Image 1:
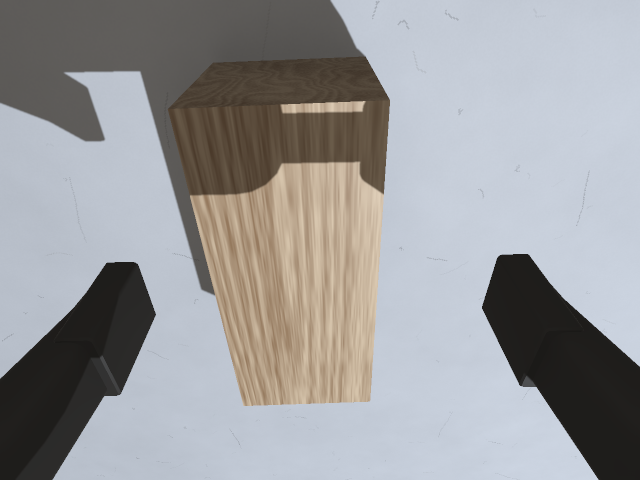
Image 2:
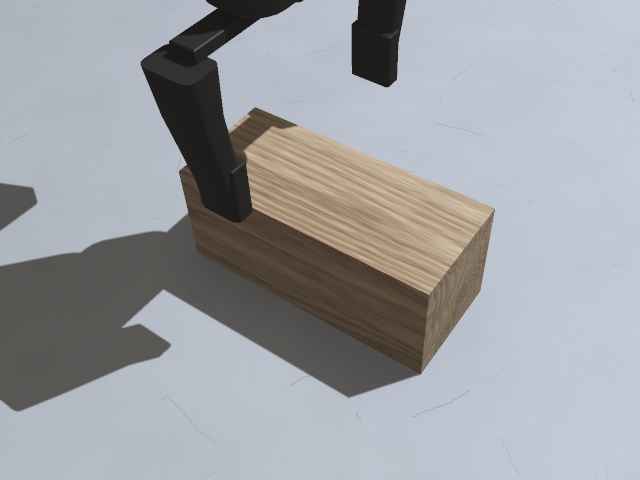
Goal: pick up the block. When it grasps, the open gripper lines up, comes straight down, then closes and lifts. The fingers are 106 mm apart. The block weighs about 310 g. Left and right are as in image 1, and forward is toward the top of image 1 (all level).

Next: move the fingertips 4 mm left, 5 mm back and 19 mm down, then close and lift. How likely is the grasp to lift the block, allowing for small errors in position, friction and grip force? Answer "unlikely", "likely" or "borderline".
borderline
